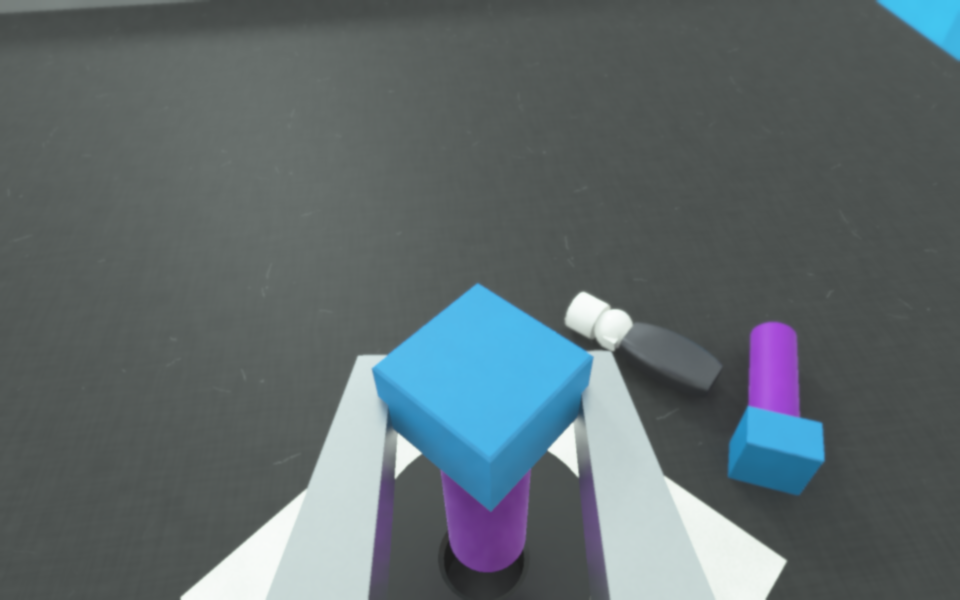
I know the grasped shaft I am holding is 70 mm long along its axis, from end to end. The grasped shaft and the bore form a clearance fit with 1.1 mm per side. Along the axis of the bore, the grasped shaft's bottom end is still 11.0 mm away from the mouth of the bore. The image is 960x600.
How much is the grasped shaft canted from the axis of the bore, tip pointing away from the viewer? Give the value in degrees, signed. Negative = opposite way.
0
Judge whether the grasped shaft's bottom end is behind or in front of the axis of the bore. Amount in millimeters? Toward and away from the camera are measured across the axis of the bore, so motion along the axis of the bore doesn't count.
0 mm
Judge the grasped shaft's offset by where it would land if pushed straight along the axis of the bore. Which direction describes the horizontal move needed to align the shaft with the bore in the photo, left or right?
Left
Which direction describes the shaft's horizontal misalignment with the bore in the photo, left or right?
Right
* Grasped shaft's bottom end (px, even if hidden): (487, 536)
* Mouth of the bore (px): (483, 555)
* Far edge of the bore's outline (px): (483, 517)
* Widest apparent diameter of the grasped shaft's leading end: 59 px
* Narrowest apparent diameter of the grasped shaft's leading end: 58 px
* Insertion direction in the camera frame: [0.01, 0.69, 0.72]
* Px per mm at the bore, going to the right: 3.9
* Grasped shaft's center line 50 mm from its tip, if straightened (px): (485, 424)
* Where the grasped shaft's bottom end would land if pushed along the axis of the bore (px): (487, 554)
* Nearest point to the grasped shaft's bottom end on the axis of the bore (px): (483, 537)
